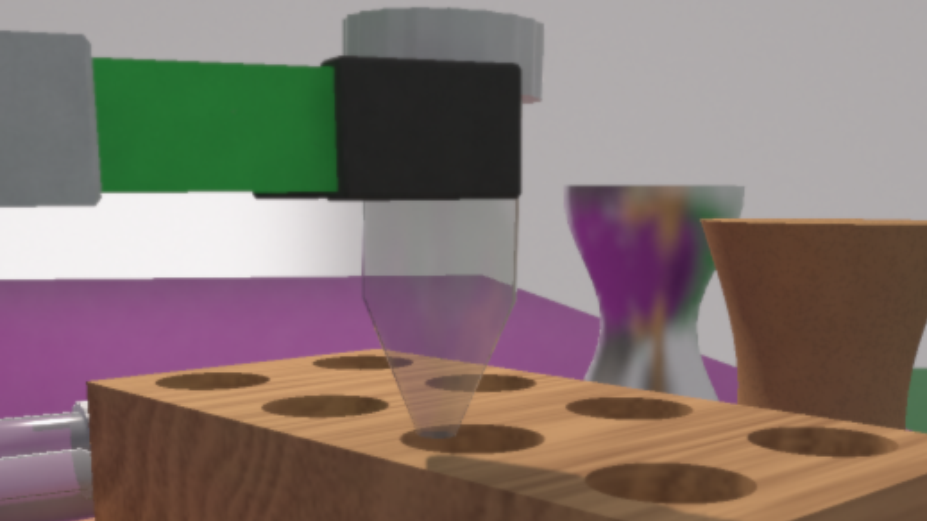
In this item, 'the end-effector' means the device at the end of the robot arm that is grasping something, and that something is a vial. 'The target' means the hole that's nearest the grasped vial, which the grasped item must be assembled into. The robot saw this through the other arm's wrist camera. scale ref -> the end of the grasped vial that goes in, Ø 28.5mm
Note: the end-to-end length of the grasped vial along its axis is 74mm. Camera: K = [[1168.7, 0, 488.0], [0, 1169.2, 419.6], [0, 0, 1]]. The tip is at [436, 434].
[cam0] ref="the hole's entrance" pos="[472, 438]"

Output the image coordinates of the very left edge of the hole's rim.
[399, 438]
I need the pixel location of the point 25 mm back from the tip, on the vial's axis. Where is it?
[438, 301]
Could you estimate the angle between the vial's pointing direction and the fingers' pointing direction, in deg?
92
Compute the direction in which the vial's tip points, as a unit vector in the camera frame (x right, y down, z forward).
[-0.03, 0.98, 0.18]
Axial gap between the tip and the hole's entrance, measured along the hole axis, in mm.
4 mm
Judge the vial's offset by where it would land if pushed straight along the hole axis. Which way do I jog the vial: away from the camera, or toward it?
away
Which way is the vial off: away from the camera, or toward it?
toward
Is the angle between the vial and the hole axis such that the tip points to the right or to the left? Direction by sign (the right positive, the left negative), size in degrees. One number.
-1
